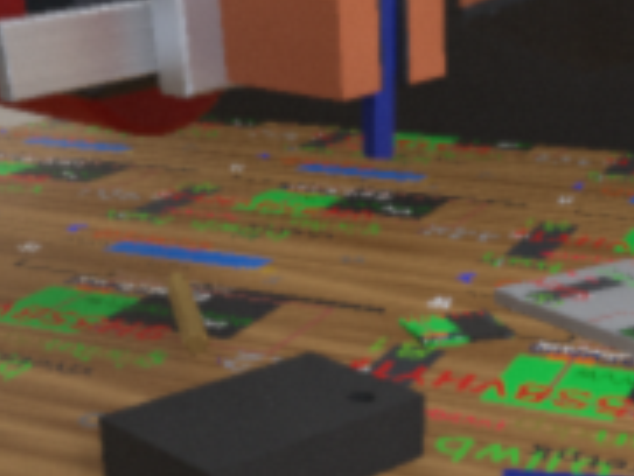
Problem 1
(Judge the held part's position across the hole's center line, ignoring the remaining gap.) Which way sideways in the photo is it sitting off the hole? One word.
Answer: right
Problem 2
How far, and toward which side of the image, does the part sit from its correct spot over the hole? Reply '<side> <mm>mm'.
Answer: right 3mm
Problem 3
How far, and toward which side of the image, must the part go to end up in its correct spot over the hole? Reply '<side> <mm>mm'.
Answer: left 3mm
